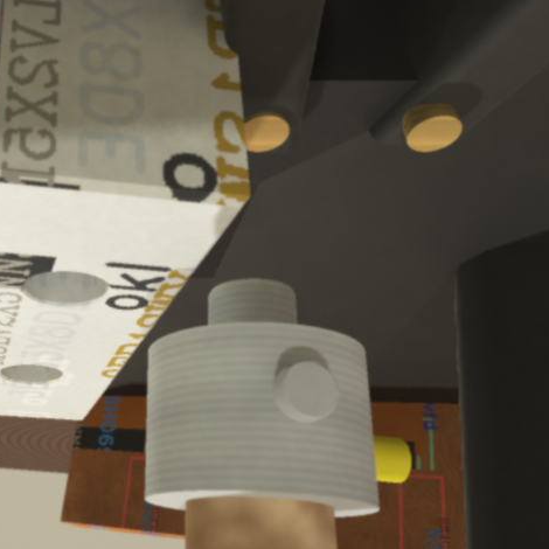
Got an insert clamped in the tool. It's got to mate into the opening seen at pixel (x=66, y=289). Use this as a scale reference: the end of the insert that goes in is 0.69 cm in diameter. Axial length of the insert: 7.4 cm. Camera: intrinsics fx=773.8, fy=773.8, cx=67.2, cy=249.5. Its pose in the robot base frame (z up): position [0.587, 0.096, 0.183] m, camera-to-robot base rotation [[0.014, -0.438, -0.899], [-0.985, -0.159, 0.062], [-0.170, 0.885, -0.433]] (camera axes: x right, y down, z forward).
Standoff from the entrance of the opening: 3 mm
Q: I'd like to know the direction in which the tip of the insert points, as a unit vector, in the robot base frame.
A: [0.04, 0.11, -0.99]
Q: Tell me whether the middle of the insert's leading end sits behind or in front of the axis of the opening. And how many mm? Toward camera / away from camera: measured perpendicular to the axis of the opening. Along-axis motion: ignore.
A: In front, 4 mm
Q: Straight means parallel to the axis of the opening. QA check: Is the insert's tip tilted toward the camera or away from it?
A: The tip is tilted 2.2° toward the camera.
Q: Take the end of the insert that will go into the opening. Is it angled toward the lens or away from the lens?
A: Toward the lens
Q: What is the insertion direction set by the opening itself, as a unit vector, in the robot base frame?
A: [0.00, 0.15, -0.99]
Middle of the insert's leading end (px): x=251, y=293
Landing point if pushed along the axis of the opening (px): x=249, y=265
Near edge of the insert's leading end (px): x=256, y=277
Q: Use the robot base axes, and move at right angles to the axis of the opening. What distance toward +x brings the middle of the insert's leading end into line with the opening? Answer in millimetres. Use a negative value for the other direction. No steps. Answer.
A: -6
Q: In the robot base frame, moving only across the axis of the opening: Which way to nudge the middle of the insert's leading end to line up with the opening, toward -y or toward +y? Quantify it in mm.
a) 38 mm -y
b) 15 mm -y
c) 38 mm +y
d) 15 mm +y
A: d
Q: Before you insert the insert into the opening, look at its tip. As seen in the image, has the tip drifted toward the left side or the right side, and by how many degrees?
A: The right side, 2.5 degrees
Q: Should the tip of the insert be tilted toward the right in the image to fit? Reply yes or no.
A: no
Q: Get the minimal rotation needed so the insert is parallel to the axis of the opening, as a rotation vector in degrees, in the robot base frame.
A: [2, 2, 0]
